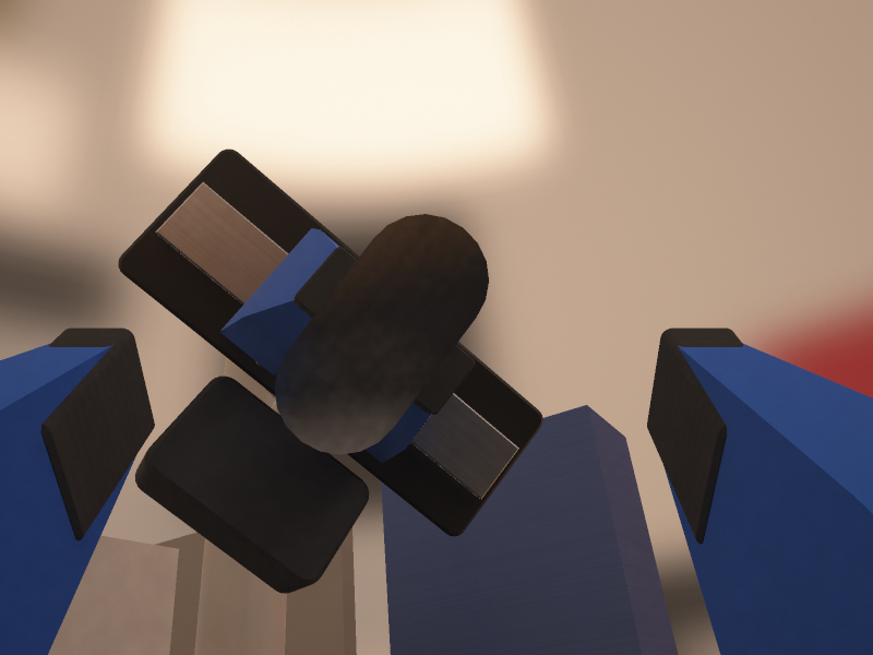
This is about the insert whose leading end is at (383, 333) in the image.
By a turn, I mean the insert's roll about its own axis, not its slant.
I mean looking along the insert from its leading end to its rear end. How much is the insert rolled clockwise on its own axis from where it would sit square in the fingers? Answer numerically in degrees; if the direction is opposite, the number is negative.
-3
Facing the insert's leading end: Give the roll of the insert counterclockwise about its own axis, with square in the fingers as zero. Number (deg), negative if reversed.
+3
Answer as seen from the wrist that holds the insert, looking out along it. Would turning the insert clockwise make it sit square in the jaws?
No
